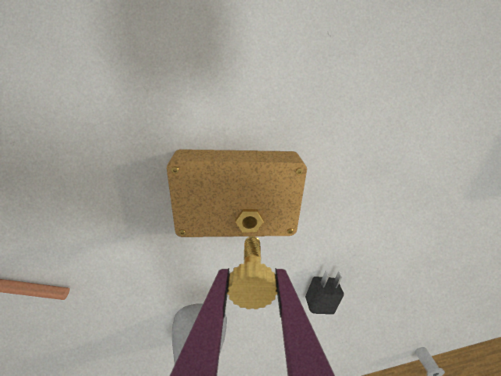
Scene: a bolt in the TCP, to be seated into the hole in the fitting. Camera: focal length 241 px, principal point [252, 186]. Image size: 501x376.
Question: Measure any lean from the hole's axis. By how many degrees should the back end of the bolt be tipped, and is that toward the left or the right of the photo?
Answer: 4°, toward the right.

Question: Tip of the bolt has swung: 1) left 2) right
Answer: 2

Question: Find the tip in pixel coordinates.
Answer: [252, 242]

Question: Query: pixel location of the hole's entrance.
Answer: [249, 222]

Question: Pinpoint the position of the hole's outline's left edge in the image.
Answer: [242, 223]

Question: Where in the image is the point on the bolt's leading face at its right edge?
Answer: [260, 241]

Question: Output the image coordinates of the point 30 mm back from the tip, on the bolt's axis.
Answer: [252, 281]

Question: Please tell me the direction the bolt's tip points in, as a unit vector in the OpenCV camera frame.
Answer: [0.00, -0.47, 0.88]

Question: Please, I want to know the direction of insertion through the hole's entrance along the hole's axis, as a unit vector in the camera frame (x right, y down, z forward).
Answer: [-0.07, -0.47, 0.88]

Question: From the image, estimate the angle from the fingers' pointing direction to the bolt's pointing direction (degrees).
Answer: 7°

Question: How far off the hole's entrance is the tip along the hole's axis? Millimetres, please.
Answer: 21.9 mm

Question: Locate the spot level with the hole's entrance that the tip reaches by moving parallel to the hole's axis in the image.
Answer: [250, 220]

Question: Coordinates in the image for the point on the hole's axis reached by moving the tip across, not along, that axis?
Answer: [251, 244]
